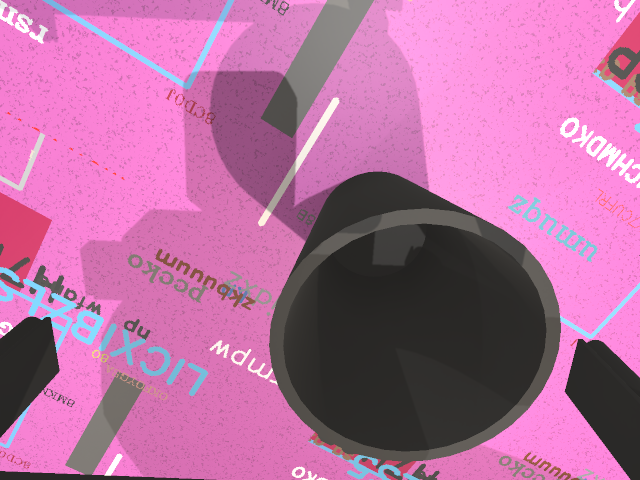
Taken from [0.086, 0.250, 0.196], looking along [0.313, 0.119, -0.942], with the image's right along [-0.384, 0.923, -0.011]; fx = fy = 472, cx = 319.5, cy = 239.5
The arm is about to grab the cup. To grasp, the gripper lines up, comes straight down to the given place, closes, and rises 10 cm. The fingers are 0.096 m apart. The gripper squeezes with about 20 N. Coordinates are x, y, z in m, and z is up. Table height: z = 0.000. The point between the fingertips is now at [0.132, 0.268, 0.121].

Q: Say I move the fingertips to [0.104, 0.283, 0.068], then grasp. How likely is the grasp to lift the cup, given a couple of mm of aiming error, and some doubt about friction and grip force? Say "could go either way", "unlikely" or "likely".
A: unlikely
